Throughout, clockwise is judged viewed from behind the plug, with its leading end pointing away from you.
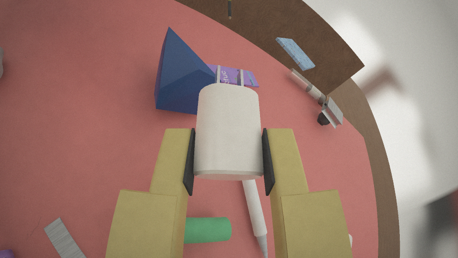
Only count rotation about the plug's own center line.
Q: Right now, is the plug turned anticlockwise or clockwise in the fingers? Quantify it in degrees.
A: Clockwise, 15 degrees

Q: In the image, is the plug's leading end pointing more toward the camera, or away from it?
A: Away
